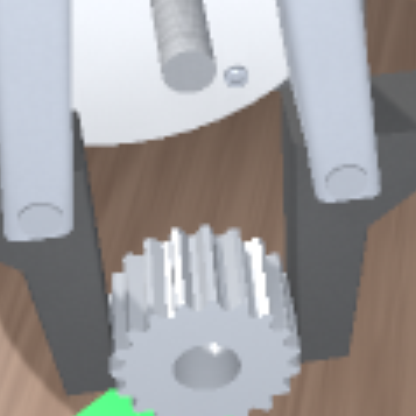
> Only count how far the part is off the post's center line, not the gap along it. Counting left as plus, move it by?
-3 mm
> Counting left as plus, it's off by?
3 mm
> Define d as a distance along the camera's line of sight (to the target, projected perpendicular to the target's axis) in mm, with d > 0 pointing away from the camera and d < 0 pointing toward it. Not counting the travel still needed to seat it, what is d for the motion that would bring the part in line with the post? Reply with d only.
-2
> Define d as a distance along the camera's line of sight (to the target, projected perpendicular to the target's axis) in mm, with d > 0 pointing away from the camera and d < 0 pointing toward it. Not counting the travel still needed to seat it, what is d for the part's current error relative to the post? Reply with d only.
2
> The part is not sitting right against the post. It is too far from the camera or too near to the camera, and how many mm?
Too far from the camera, by 2 mm.
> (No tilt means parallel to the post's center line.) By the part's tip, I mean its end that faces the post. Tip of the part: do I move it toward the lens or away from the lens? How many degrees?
Toward the lens, 3°
